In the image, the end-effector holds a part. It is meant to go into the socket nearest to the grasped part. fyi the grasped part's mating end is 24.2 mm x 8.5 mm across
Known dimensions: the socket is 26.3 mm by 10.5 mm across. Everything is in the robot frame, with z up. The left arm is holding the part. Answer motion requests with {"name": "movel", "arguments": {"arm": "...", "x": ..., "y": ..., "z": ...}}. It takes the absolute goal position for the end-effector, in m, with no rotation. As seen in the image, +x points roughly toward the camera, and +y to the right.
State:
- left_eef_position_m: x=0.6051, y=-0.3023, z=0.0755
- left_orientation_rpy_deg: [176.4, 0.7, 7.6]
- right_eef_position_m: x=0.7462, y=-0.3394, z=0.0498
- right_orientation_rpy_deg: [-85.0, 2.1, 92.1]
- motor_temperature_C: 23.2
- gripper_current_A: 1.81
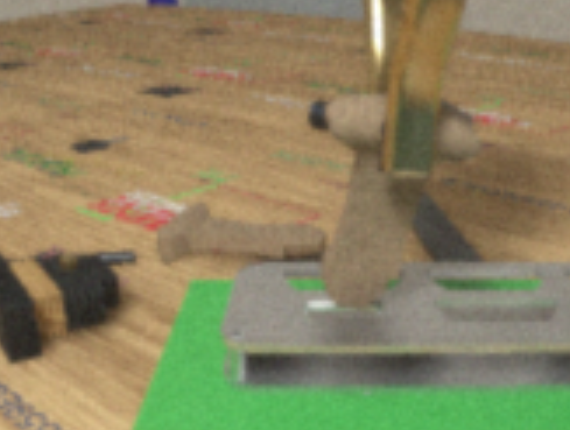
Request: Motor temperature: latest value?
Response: 23.2 C
